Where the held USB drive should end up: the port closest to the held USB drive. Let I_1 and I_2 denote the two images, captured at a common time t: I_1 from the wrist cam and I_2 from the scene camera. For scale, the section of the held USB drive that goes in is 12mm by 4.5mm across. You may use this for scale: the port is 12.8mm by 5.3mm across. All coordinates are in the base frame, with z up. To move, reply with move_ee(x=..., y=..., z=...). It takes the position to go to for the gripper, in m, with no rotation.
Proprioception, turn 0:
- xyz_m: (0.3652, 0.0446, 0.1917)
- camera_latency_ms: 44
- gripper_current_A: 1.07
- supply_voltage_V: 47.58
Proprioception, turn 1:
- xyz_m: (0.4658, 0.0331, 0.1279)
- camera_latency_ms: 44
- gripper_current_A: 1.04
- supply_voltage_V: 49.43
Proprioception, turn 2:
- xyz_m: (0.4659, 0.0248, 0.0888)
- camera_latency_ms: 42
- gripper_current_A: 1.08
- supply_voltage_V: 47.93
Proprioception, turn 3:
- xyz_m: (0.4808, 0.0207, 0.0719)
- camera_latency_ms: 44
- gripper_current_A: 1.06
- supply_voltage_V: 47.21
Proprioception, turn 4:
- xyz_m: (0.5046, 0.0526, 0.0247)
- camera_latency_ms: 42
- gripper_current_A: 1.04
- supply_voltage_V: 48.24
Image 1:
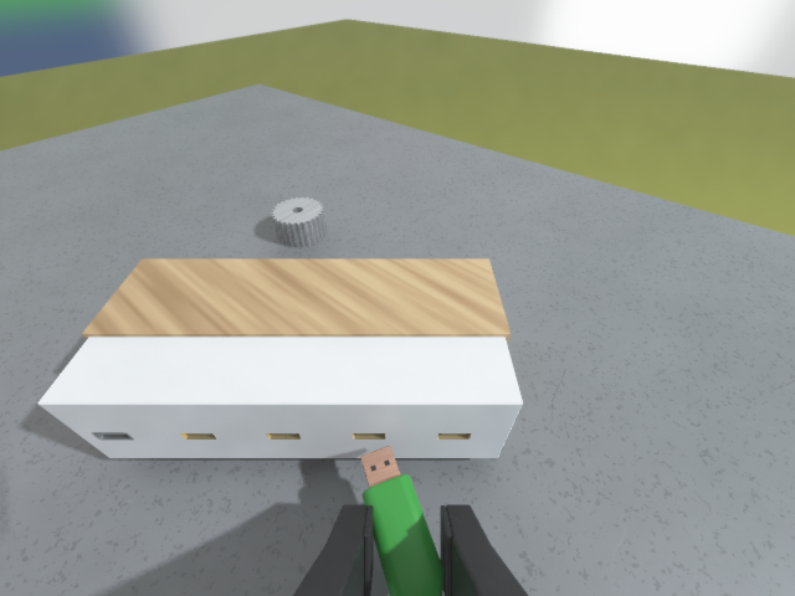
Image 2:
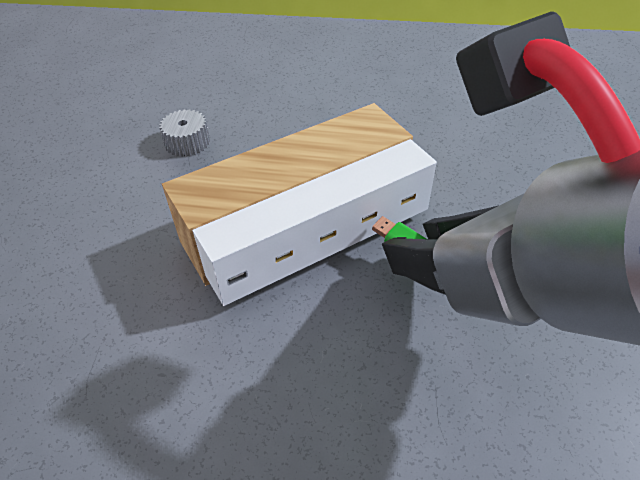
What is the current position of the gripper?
(0.5046, 0.0526, 0.0247)
